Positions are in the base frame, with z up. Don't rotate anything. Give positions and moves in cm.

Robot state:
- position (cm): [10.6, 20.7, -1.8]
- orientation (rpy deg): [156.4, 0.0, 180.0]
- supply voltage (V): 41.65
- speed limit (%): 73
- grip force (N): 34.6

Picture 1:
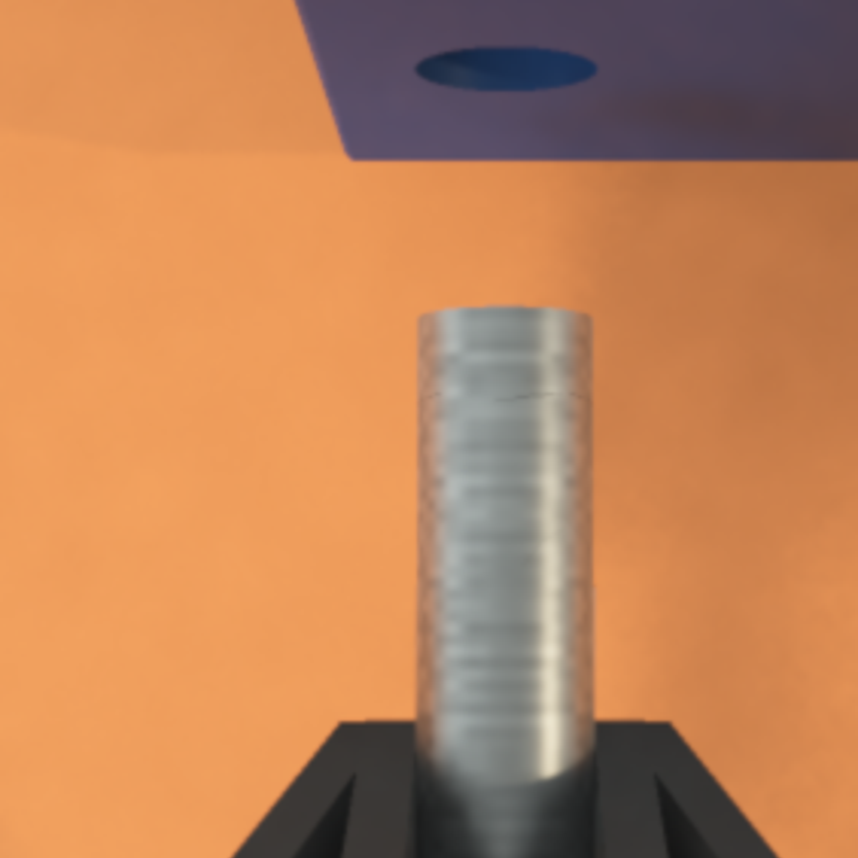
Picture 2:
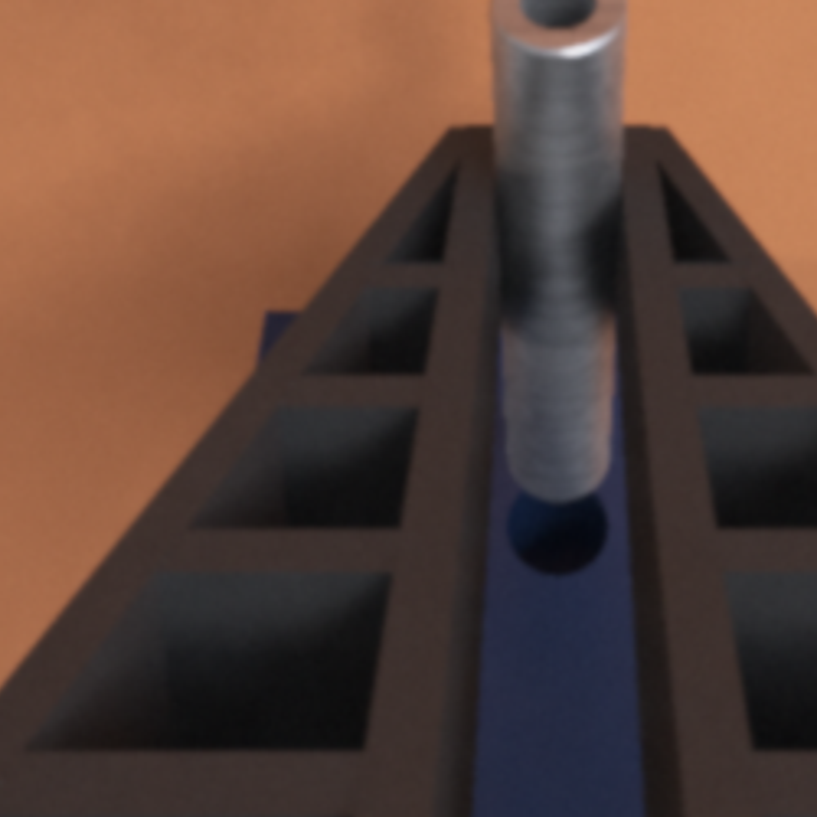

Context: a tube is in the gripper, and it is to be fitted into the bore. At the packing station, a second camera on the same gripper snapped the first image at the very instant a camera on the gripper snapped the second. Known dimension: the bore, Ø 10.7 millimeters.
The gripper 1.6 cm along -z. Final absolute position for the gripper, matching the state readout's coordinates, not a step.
[10.6, 20.7, -3.4]
